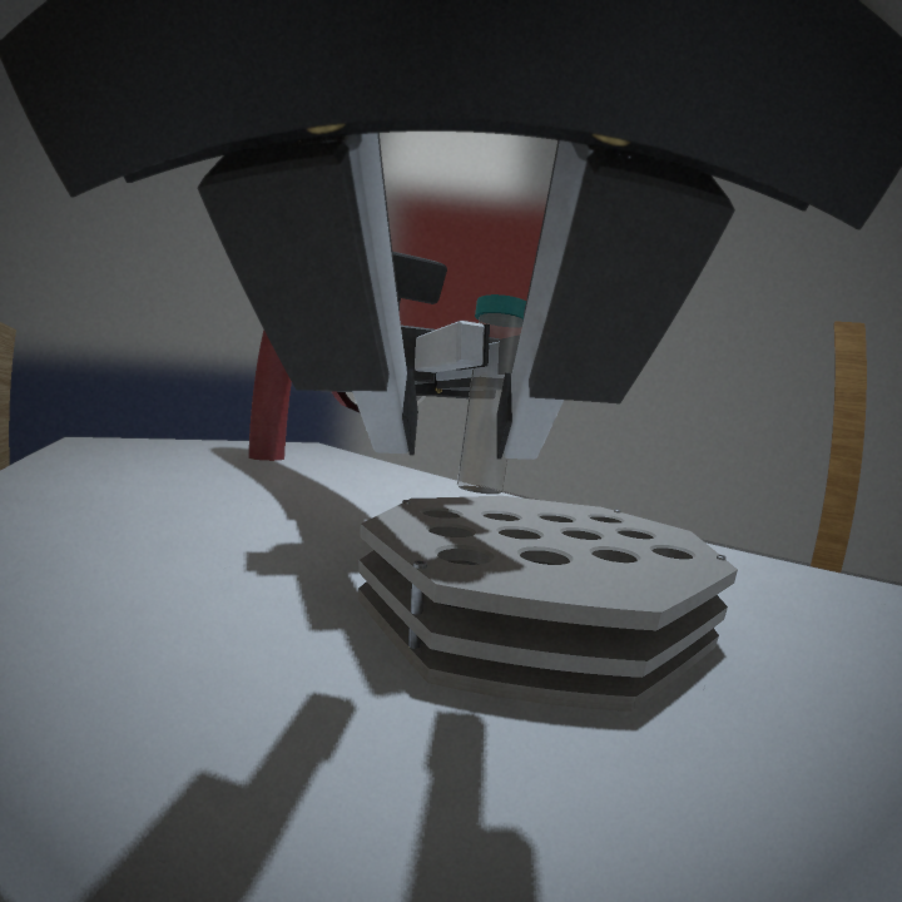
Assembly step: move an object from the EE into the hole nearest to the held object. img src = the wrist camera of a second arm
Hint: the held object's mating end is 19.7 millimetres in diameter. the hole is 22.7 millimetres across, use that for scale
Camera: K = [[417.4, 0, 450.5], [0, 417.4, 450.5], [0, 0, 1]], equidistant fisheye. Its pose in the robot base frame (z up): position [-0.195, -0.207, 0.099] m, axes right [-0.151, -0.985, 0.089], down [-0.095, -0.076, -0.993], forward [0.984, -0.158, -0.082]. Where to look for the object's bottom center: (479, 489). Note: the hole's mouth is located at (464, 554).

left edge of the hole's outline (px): (437, 551)
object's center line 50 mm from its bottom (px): (496, 371)
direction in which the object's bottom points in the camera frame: [-0.13, 0.99, 0.07]
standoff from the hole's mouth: 27.3 mm
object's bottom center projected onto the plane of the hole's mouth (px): (473, 551)

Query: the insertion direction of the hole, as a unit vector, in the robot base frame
[0.00, 0.00, -1.00]

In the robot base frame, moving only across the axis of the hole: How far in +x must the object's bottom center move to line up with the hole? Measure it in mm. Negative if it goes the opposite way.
-3.7

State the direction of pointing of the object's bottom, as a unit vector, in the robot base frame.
[-0.01, 0.05, -1.00]

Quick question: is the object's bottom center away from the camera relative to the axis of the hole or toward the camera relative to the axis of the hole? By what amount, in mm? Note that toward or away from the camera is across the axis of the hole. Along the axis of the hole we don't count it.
away, 4.6 mm

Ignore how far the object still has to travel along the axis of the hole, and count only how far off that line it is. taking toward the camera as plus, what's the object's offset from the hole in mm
-4.6 mm

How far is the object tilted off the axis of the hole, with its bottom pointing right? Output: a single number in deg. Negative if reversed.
-2.5

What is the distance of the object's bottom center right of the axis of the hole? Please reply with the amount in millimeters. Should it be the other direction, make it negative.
3.7

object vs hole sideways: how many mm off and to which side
3.7 mm, right

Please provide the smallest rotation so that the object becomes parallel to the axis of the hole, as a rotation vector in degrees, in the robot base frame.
[-3, 0, 0]
